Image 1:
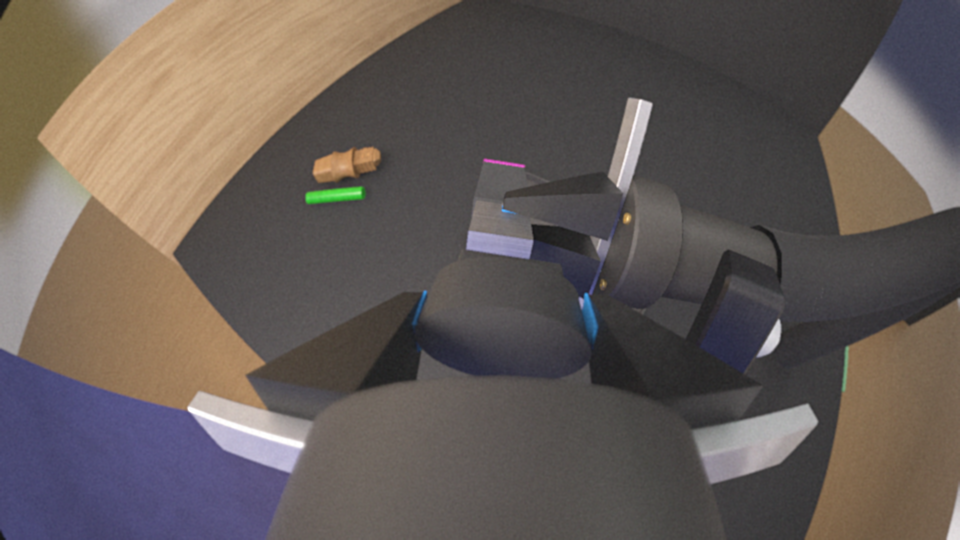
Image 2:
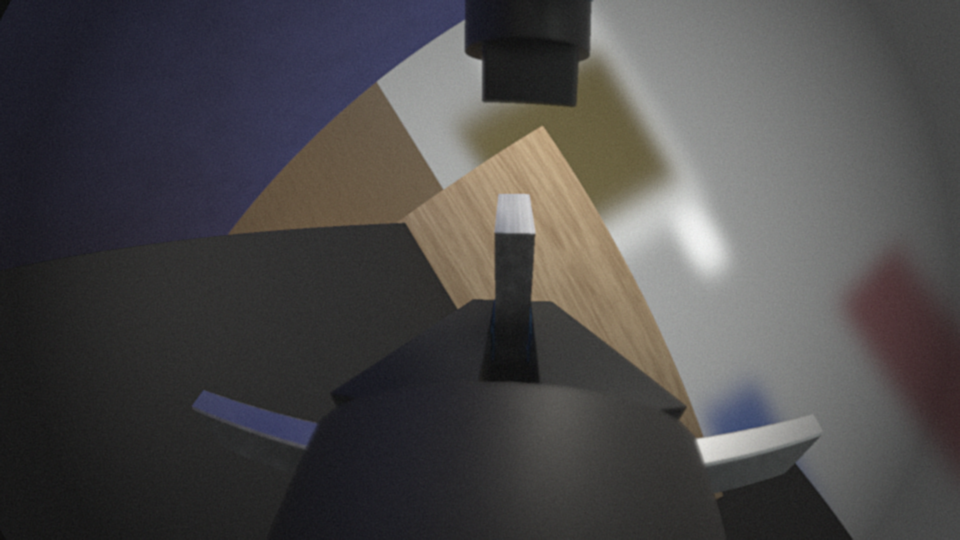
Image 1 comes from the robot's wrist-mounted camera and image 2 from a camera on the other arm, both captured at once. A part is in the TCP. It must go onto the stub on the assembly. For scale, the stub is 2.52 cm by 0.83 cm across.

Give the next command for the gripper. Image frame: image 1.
Move the part 3.4 mm left and 1.3 mm away from the camera. Then push it straight on.
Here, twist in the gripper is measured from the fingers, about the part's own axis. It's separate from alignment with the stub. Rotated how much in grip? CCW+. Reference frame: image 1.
-8°
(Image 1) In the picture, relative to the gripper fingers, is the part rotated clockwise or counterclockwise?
It's rotated clockwise.
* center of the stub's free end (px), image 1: (499, 244)
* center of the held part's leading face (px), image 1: (508, 276)
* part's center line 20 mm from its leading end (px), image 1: (505, 313)
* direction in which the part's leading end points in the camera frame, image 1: [0.09, -0.50, 0.86]
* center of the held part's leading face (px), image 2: (524, 102)
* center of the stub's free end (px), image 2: (514, 210)
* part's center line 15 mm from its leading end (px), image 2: (526, 32)
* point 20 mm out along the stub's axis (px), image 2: (515, 125)
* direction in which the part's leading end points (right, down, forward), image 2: [-0.01, 0.87, 0.50]
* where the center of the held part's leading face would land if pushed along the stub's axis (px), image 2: (522, 215)
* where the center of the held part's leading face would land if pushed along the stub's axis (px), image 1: (508, 242)
